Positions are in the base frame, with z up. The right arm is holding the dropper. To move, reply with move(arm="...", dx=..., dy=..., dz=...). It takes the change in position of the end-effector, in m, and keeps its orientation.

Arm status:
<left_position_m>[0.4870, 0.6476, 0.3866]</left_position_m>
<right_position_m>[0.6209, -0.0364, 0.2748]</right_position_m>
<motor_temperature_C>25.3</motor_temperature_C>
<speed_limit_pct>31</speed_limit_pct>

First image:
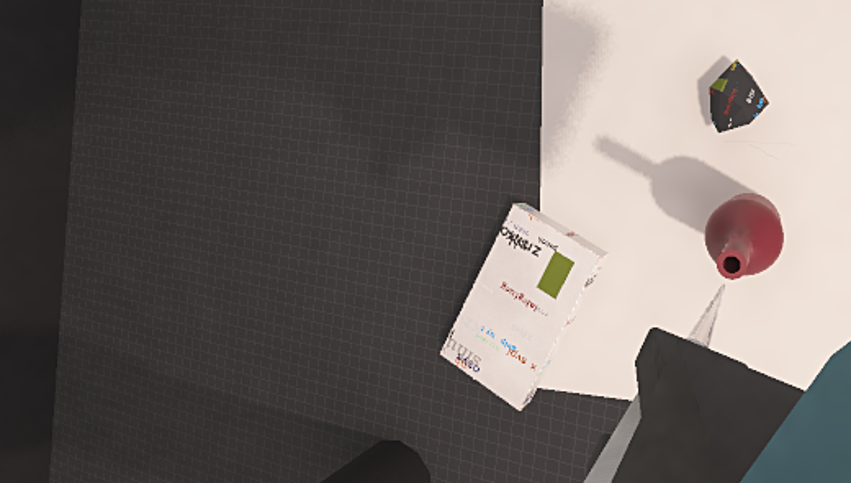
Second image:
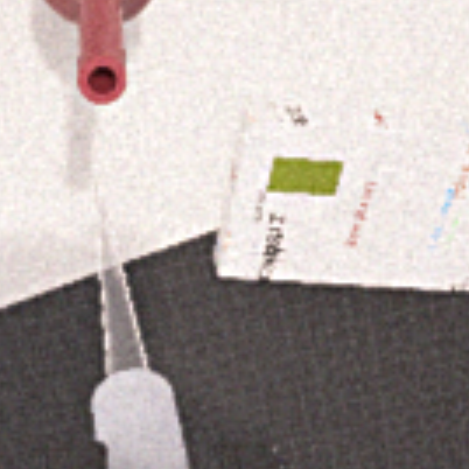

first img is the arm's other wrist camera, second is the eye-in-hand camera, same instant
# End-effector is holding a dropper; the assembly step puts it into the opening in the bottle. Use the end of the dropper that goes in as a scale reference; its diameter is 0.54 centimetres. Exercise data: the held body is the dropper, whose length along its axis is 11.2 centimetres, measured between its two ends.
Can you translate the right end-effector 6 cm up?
move(arm="right", dx=0.0000, dy=0.0000, dz=0.0600)
